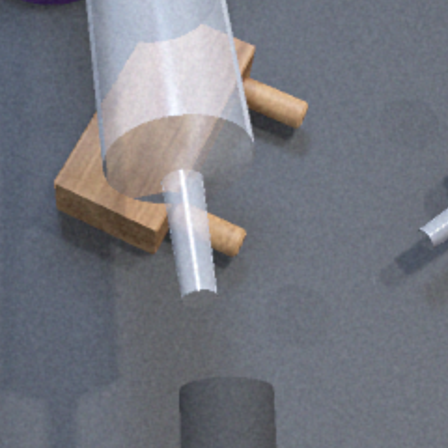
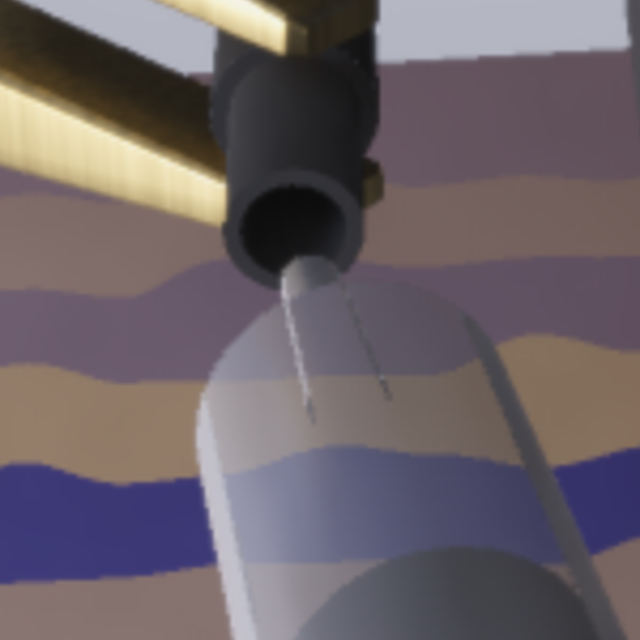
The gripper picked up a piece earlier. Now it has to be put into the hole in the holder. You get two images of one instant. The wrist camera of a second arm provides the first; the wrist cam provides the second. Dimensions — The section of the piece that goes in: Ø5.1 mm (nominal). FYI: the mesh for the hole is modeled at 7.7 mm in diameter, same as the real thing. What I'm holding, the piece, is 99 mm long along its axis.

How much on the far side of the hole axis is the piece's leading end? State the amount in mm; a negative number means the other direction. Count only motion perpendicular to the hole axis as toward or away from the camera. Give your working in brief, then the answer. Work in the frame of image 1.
Image 1: leading end at [199, 298], hole at [226, 390]
Image 2: leading end at [310, 283], hole at [293, 231]
Let g be the gap along the axis, d the offset away from image 1's camera, and s the offset to the right in image 1
s ≈ -2.7 mm
In image 1 it looks 10.1 mm out along the axis: 0.96 g - 0.26 d = 10.1
In image 2 it looks 1.2 mm across the axis (right is positive): 1.0 d - 0.02 s = 1.2
Solving: g = 10.8 mm, d = 1.1 mm
Final answer: 1.1
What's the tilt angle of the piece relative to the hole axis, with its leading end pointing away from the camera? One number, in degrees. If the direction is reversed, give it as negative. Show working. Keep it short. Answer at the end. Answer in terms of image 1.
Leading end at [199, 298]
30 mm back along its center line: [169, 93]
If it were straight, that would be at [194, 72]
The difference has a component of 16.5 px farther from the camera
At about 3.96 px/mm, that's 16.5 / 3.96 = 4.2 mm
Its rear end leans asin(4.2 / 30) = 8° that way, so its leading end points closer to the camera
Final answer: -8
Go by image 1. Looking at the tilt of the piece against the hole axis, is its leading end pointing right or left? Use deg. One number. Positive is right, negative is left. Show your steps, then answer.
Leading end at [199, 298]
30 mm back along its center line: [169, 93]
If it were straight, that would be at [194, 72]
The difference has a component of 26.7 px left
At about 7.77 px/mm, that's 26.7 / 7.77 = 3.4 mm
Its rear end leans asin(3.4 / 30) = 7° that way, so its leading end points right
Final answer: 7
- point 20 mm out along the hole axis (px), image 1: [220, 219]
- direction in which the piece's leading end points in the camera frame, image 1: [0.11, 0.78, -0.62]
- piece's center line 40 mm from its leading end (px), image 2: [420, 626]
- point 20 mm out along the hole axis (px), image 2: [292, 398]
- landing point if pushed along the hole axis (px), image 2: [310, 198]
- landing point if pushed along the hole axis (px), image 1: [201, 393]
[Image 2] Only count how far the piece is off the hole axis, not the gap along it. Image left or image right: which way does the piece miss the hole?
Image right
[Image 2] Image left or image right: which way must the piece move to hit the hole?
Image left
